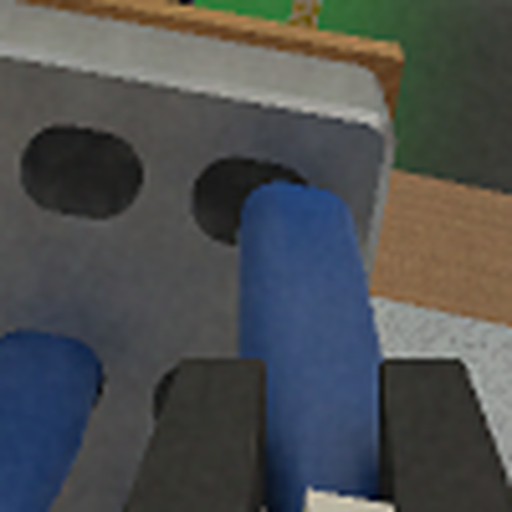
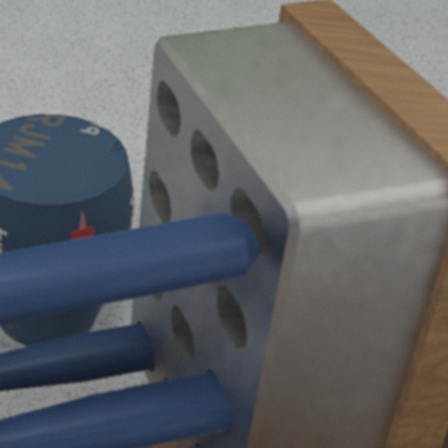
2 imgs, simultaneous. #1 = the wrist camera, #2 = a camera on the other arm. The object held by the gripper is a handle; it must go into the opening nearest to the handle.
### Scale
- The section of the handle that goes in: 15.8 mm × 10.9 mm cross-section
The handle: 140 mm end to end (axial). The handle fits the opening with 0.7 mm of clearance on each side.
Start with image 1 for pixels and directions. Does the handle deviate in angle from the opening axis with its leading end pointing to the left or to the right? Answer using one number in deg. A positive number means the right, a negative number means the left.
-1.3
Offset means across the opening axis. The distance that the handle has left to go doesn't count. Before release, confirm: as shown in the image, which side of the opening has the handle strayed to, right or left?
Right
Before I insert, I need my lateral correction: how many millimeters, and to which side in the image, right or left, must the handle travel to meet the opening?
6.1 mm, left
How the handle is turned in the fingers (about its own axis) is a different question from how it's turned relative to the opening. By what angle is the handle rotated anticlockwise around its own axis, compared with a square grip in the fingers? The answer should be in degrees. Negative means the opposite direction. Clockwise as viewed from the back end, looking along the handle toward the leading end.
-11.3
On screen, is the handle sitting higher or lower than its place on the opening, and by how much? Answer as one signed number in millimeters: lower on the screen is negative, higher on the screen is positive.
-1.3 mm
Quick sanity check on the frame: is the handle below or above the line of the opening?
Below
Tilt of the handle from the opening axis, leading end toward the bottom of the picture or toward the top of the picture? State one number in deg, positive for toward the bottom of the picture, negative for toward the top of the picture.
-0.8
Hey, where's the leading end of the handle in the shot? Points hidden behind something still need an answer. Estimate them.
[296, 217]
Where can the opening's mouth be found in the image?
[252, 204]
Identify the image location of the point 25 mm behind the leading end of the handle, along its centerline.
[301, 271]
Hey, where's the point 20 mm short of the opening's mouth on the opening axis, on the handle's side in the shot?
[249, 243]
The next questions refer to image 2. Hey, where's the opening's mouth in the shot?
[246, 221]
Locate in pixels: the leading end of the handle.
[249, 241]
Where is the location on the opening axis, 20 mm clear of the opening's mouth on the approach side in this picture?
[161, 235]
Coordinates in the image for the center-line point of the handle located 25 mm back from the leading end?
[140, 261]
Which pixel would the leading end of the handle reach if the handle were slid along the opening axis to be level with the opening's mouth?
[258, 239]
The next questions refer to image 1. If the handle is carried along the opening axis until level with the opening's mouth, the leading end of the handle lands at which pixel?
[296, 213]
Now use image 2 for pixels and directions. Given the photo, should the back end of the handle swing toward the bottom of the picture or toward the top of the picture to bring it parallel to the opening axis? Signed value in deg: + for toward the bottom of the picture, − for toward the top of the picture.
-1.4
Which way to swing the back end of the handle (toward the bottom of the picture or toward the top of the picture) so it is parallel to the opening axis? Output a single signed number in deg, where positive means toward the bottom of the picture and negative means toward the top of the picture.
-1.4
